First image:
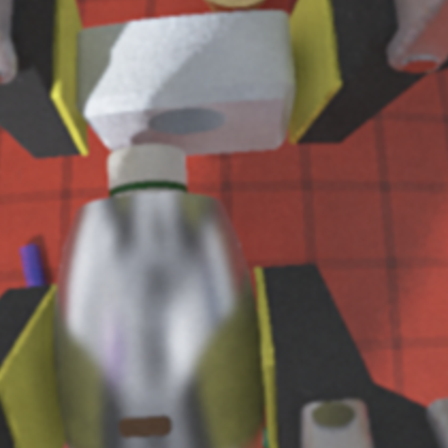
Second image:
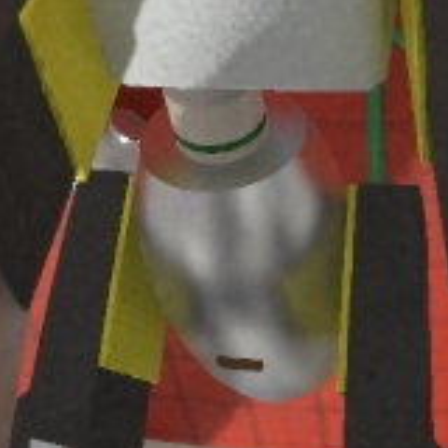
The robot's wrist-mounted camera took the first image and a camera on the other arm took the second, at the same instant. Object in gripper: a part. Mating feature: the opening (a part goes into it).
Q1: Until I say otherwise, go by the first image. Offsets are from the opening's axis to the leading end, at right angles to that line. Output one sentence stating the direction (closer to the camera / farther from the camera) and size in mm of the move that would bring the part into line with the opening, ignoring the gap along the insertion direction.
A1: Move it 1.6 mm closer to the camera.
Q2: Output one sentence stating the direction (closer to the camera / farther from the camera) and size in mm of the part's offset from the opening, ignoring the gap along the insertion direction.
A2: The part is 1.6 mm farther from the camera.
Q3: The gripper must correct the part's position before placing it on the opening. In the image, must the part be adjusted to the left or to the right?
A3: To the right
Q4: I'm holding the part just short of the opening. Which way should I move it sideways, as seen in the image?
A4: Right.
